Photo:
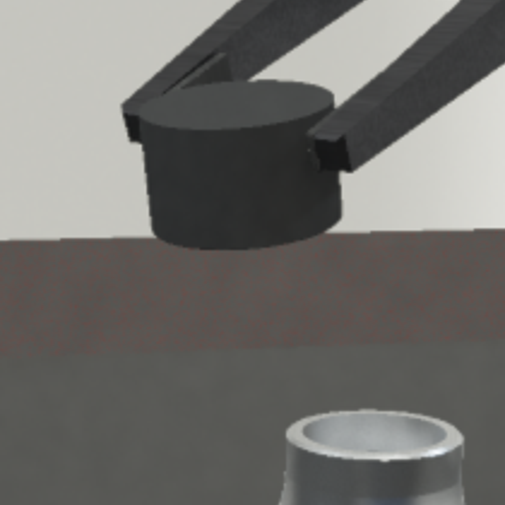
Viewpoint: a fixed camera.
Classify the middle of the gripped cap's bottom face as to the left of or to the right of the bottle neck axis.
left

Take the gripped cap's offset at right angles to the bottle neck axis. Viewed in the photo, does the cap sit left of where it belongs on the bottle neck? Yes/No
Yes

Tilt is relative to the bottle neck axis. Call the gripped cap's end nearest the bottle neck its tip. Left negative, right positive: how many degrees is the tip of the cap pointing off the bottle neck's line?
5°

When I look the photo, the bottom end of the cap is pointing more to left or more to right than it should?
right

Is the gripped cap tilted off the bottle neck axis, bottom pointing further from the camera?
yes

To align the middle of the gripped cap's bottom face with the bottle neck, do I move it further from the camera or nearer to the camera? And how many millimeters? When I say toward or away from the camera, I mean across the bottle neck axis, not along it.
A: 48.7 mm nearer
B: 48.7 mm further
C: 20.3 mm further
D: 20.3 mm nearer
D

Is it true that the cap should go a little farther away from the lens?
No

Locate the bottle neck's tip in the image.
(374, 432)

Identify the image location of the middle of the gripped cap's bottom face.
(247, 221)

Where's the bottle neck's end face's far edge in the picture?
(372, 410)

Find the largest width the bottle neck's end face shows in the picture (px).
169 px

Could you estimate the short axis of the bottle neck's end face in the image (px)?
45 px

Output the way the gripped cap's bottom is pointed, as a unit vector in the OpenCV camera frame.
[0.06, 0.89, 0.44]

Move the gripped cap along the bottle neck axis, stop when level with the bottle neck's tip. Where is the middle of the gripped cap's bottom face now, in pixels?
(246, 405)

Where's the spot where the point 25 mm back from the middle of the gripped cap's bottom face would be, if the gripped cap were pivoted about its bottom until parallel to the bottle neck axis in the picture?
(247, 103)
